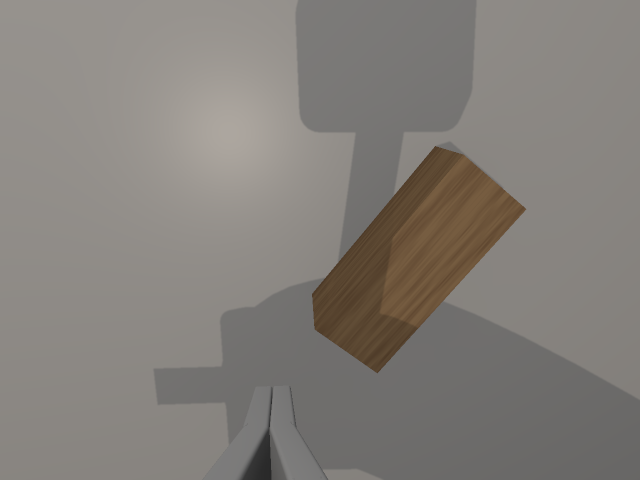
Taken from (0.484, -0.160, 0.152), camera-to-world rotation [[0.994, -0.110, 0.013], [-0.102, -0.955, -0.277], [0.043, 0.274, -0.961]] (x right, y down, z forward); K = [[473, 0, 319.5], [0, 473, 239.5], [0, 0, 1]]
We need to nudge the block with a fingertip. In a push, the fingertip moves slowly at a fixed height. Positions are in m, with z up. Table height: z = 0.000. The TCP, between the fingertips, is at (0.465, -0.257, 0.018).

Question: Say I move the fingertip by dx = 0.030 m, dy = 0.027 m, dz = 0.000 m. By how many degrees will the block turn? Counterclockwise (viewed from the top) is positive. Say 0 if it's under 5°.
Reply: 0

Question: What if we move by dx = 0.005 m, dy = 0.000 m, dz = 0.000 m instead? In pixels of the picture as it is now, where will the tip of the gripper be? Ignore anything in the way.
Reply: (287, 416)
